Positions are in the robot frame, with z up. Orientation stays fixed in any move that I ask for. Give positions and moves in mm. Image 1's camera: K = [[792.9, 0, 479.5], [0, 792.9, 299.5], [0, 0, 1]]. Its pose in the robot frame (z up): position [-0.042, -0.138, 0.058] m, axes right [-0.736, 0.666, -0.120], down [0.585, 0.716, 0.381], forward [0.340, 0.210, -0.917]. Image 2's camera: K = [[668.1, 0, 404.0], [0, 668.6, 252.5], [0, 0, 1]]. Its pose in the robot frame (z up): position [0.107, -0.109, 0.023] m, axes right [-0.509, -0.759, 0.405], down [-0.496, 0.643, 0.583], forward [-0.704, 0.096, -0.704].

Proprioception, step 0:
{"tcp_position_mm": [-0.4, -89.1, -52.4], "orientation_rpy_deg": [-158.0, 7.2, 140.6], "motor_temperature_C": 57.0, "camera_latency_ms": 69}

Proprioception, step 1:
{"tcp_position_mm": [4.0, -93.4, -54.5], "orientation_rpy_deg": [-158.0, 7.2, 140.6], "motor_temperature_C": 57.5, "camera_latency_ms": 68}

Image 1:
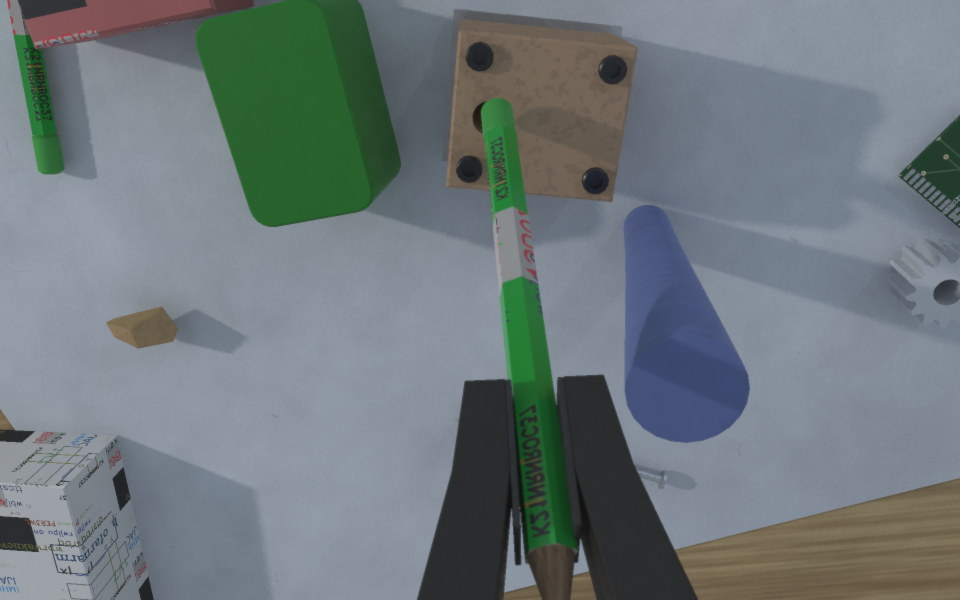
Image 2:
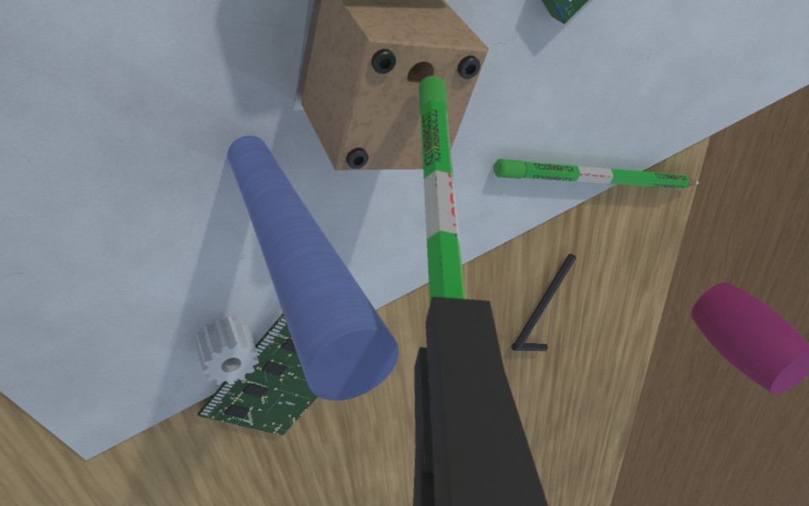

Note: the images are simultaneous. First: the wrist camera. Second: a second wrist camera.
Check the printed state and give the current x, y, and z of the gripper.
[4.0, -93.4, -54.5]
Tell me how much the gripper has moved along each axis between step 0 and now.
[4.4, -4.3, -2.1]
